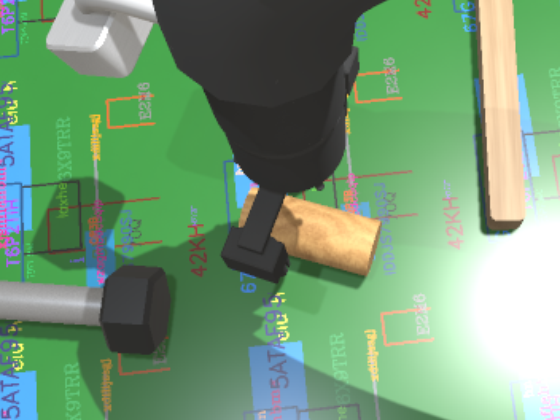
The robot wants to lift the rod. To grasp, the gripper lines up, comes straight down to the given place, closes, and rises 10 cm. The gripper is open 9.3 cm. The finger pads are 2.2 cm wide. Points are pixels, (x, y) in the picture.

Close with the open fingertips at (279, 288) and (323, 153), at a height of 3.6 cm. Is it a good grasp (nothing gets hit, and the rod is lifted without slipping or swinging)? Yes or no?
No
